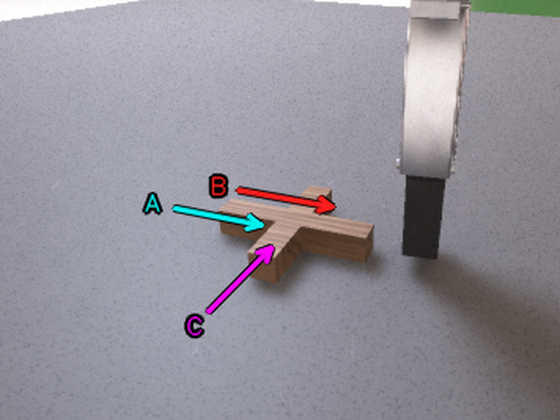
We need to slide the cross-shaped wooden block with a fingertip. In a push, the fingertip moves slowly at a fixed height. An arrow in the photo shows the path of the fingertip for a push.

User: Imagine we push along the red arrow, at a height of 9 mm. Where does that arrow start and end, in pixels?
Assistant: From (239, 190) to (332, 206)

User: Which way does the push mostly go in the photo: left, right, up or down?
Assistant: right

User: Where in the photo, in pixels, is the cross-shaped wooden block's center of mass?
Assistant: (294, 229)

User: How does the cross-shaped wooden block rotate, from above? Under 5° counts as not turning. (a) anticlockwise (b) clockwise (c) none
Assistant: b
